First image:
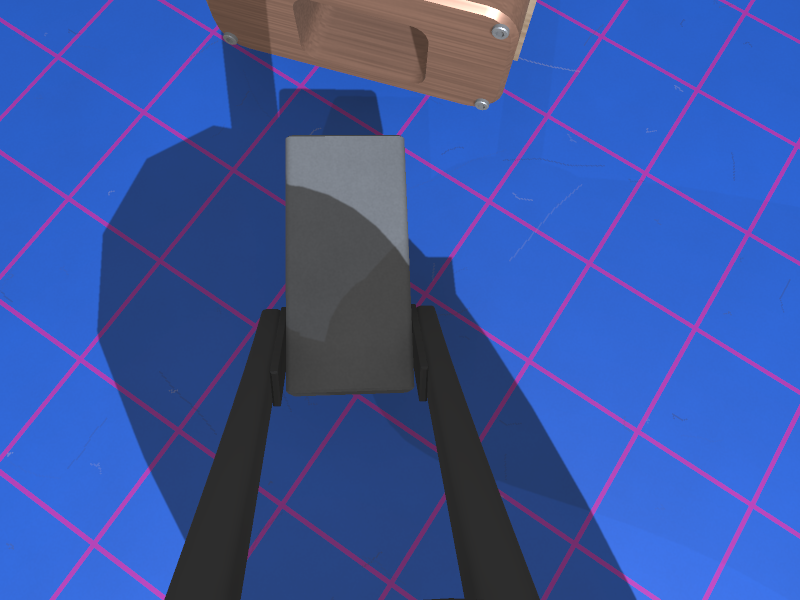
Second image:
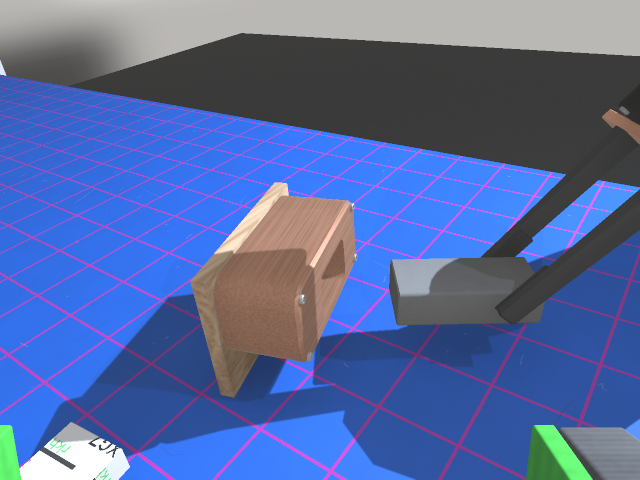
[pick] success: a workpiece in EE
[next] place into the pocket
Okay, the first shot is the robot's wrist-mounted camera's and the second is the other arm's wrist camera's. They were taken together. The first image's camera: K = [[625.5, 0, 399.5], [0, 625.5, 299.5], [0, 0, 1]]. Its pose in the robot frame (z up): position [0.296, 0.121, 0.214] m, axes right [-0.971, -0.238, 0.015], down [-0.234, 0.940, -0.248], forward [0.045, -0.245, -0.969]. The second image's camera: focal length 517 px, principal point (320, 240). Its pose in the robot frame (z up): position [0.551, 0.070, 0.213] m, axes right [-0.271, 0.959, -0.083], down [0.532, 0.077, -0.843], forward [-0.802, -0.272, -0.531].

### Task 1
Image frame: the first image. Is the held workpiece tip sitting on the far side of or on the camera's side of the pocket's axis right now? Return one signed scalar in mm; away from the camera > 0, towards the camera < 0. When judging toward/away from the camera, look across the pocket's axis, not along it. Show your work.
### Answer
The first image: tip at (345, 149), pocket at (361, 44)
The second image: tip at (393, 291), pocket at (333, 277)
Let g be the gap along the axis, d the offset away from the first image's camera, and s the offset to the right in the first image
s ≈ 5.9 mm
In the first image it looks 29.8 mm out along the axis: 0.83 g + 0.56 d - 0.01 s = 29.8
In the second image it looks 3.4 mm across the axis (down is positive): 0.91 d - 0.41 s = 3.4
Solving: g = 31.7 mm, d = 6.4 mm
Answer: 6.4
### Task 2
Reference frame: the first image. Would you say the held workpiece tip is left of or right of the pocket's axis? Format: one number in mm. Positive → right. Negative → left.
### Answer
5.9
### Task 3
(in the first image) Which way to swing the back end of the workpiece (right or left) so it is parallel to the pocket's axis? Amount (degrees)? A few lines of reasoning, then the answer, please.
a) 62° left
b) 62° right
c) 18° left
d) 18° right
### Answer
Tip at (345, 149)
50 mm back along its center line: (349, 309)
If it were straight, that would be at (294, 300)
The difference has a component of 54.7 px right
At about 3.46 px/mm, that's 54.7 / 3.46 = 15.8 mm
Its back end leans asin(15.8 / 50) = 18° that way, so its tip points left
Answer: c
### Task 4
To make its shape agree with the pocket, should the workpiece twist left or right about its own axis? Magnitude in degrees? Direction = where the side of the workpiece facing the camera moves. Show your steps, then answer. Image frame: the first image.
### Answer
Across its tip, its midline runs from (290, 149) to (400, 149)
Matched to the pocket, that would run from (291, 150) to (400, 147)
So it's rolled about 4° right
Answer: left, 4°
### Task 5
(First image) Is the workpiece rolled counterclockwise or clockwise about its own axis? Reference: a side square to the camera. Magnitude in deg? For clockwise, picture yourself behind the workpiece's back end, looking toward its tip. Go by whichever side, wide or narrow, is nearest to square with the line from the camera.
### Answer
0°
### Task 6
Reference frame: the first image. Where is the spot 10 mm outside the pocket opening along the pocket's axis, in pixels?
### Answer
(352, 71)
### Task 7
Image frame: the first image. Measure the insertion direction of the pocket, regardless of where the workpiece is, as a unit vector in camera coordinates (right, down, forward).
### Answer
[0.28, -0.93, 0.24]
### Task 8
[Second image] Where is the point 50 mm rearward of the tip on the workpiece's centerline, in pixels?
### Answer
(486, 289)
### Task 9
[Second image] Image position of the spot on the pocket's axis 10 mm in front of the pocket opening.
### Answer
(351, 279)
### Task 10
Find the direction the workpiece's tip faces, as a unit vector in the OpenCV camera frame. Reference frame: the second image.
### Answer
[-1.00, 0.02, 0.01]
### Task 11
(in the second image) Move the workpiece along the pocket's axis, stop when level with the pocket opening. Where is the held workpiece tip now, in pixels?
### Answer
(336, 284)
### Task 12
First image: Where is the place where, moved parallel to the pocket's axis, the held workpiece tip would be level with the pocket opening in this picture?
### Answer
(375, 62)
